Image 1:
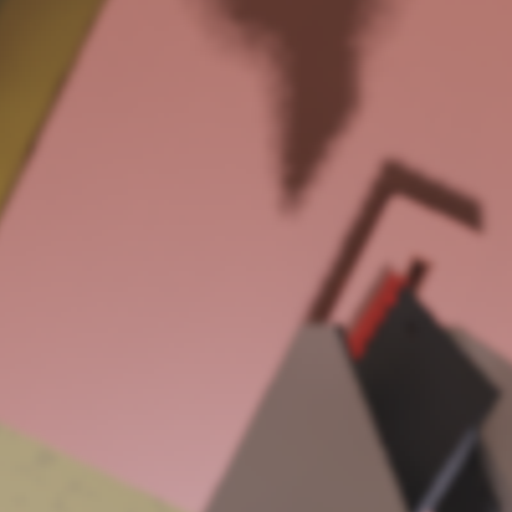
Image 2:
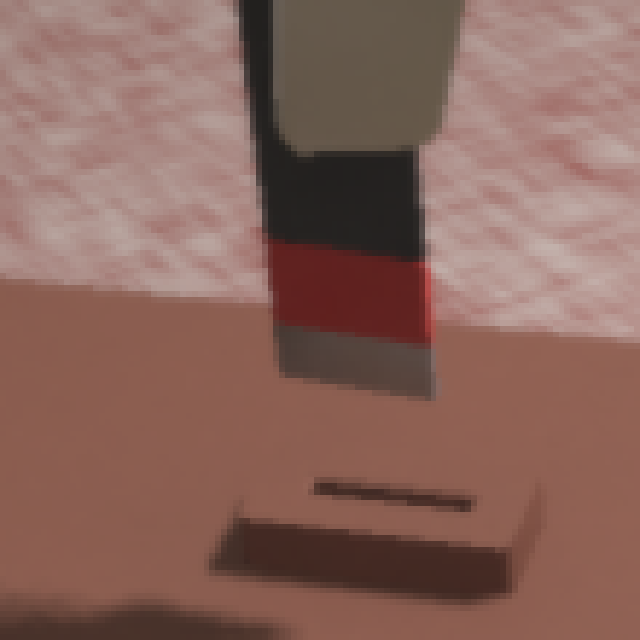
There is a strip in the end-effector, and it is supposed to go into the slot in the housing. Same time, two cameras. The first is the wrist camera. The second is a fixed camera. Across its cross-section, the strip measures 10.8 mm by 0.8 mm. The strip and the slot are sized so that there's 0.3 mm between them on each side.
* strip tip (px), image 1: (352, 324)
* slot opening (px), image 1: (391, 322)
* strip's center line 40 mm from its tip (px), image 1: (426, 442)
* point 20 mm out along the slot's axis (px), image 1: (425, 368)
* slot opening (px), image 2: (390, 493)
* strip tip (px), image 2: (358, 385)
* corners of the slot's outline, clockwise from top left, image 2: (314, 478), (474, 496), (468, 509), (308, 490)
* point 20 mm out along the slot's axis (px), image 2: (366, 234)
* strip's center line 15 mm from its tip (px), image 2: (337, 176)
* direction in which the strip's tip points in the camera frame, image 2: [0.07, 0.69, 0.72]
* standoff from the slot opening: 12 mm
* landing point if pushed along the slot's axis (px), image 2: (373, 536)
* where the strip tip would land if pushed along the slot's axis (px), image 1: (336, 299)
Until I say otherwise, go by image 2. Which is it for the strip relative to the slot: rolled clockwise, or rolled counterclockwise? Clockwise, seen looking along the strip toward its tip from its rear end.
clockwise
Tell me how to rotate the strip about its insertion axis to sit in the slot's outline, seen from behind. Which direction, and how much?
Counterclockwise, 5 degrees
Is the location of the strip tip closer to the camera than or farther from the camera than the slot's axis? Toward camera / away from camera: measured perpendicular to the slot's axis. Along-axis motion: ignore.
closer
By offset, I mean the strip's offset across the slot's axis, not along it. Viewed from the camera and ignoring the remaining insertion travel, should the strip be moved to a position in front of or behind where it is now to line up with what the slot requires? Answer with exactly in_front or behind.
behind
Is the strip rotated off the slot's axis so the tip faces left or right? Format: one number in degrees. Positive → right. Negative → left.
0
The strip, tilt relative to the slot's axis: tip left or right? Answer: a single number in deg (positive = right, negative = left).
0
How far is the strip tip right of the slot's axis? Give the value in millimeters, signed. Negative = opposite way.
-1
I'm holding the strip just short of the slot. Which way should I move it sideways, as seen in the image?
Right.
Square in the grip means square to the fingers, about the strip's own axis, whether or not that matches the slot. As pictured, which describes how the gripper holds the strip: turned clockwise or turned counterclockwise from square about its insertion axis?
It's held turned clockwise from square.
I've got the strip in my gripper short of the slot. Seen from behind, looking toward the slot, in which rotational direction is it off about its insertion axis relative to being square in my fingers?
Clockwise
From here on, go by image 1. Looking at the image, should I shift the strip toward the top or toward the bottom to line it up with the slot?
Shift it toward the bottom of the image.
